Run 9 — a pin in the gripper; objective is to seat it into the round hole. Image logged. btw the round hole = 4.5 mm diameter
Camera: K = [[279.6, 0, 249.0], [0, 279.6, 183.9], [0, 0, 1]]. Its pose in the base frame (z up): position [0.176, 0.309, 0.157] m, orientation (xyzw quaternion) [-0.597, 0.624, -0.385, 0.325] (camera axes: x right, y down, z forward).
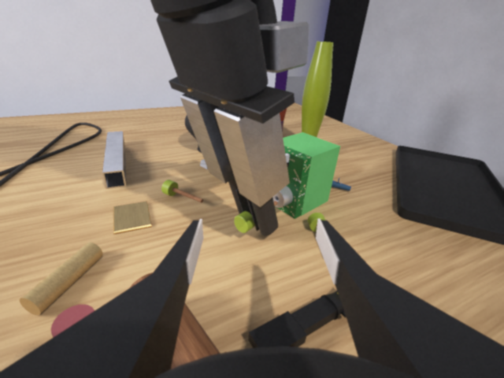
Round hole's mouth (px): [276, 198]
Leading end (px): [275, 202]
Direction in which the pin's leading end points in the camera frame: [0.67, -0.33, 0.66]
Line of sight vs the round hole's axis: 49.6 degrees
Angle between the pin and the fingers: 70.9 degrees
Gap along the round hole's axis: 2 mm
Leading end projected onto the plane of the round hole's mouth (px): [277, 202]
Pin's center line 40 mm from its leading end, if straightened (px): [242, 218]
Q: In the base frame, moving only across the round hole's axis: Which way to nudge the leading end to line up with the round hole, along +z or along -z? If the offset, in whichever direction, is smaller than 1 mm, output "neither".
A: +z
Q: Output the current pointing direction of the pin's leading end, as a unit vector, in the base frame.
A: [0.69, -0.73, 0.00]
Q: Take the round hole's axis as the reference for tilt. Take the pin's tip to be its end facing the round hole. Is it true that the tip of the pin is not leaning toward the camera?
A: Yes
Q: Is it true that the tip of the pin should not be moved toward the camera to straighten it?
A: No
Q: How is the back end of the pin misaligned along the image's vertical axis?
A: Tilted down
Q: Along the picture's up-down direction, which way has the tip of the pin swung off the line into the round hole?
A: Upward
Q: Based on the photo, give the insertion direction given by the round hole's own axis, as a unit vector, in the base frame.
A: [0.60, -0.80, 0.00]
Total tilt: 6.3 degrees
